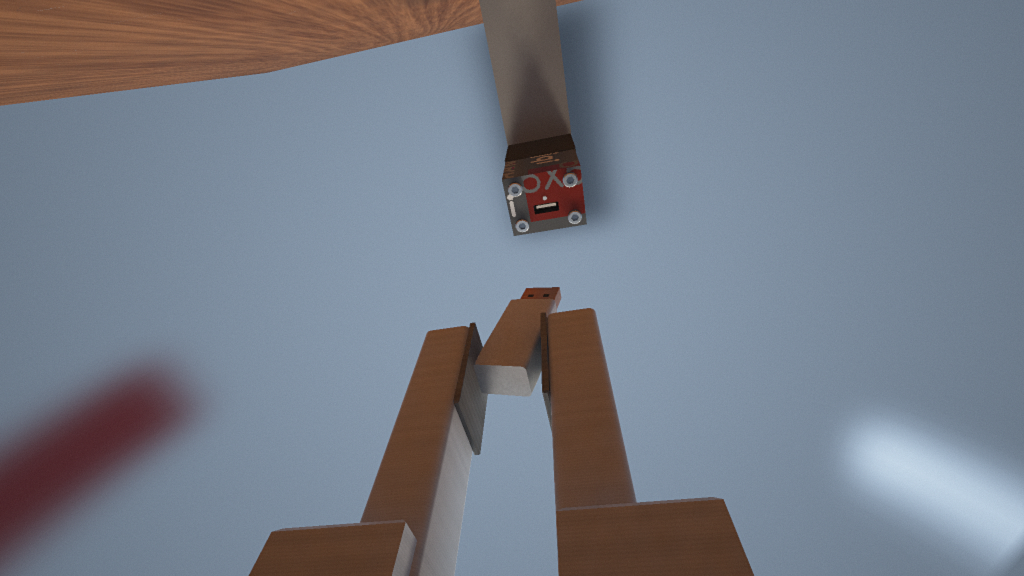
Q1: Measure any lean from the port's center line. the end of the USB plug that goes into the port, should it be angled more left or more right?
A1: left
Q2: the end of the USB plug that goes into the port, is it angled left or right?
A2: right
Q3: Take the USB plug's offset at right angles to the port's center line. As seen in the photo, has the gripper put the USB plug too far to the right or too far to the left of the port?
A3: It has put it too far to the left.
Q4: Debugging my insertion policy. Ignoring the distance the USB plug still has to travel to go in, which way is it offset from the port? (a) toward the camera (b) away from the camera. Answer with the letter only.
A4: b
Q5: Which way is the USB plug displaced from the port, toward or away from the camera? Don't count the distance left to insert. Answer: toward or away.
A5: away
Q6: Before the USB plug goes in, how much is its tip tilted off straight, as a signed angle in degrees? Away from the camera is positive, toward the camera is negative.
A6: +3°
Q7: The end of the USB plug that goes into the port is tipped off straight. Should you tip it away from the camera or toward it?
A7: toward
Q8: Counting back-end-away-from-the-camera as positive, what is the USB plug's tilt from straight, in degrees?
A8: -3 degrees
